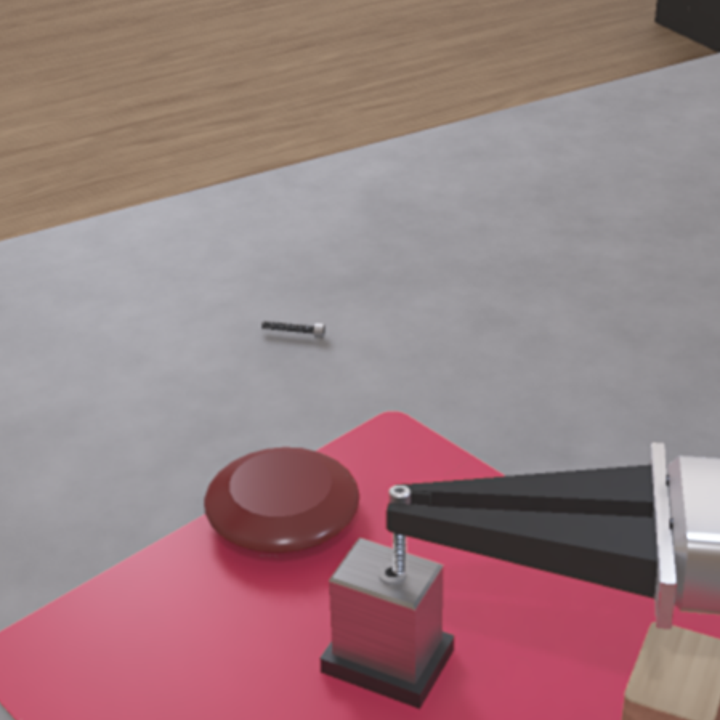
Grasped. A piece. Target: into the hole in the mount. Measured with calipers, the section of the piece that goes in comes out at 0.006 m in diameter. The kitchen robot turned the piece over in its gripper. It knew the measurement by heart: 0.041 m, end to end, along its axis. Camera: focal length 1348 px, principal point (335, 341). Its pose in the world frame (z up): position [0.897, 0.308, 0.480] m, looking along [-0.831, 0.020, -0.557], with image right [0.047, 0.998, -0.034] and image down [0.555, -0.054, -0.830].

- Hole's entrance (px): (392, 572)
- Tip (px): (399, 570)
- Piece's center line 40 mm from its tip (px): (399, 493)
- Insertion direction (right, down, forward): [0.03, 0.83, 0.56]
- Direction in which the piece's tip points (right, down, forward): [0.02, 0.91, 0.42]
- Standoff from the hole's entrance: 3.2 mm
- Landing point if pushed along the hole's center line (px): (399, 576)
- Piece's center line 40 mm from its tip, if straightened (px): (398, 501)
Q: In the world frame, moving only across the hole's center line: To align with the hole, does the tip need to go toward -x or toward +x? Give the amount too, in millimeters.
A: -x, 2.7 mm
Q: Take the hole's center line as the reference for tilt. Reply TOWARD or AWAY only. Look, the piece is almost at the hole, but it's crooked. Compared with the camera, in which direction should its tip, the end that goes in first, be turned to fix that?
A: AWAY
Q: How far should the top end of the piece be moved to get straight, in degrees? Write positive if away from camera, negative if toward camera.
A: -9°
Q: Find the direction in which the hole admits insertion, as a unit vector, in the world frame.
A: [0.00, 0.00, -1.00]
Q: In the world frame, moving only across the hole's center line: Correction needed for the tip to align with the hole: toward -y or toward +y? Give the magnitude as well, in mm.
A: -y, 3.1 mm
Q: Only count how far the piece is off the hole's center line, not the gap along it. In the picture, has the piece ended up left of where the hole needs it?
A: No
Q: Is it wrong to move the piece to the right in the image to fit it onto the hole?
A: Yes
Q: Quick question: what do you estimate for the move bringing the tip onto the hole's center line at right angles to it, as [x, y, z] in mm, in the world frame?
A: [-2.7, -3.1, 0.0]
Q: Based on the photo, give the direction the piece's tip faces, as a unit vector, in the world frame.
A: [0.15, -0.02, -0.99]
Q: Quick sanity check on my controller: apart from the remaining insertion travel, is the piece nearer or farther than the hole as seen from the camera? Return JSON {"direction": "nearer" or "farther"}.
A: {"direction": "nearer"}
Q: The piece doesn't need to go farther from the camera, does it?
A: Yes, it does.
